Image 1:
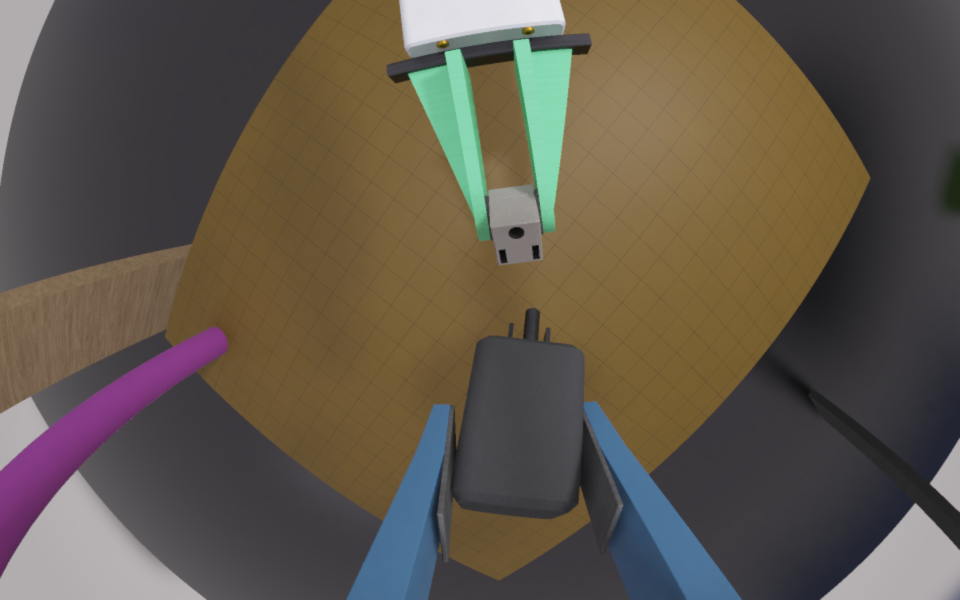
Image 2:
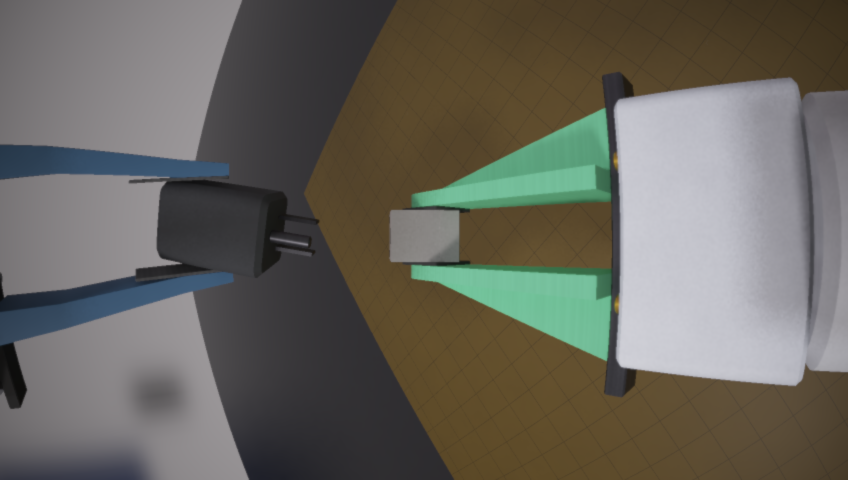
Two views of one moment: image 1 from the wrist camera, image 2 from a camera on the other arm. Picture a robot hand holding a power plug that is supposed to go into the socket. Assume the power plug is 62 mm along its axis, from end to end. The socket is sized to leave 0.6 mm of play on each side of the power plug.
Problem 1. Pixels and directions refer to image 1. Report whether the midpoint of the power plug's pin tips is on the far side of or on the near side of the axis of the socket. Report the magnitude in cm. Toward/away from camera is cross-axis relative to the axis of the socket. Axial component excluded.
Far side, 0.8 cm
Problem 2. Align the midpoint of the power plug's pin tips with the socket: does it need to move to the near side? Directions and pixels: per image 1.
Yes
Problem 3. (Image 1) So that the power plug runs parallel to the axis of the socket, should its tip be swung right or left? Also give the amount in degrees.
Left, 9°
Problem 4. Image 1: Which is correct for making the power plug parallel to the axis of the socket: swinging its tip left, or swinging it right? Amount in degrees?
Left, 9°
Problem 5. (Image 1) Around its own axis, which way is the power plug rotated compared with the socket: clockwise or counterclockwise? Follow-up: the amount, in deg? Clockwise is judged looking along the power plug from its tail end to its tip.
Clockwise, 10°
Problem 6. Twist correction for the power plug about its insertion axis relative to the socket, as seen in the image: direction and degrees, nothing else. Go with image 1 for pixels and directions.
counterclockwise 10°
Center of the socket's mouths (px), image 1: (518,244)
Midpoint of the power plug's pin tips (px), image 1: (530,321)
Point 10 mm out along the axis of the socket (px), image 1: (520,263)
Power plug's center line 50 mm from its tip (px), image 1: (515,469)
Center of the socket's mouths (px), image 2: (389,236)
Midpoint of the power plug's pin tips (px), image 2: (313,240)
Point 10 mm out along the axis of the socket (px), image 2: (362,236)
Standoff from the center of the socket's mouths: 3.0 cm
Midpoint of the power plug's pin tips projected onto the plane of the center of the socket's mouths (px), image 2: (389,240)
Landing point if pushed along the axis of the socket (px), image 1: (523,259)
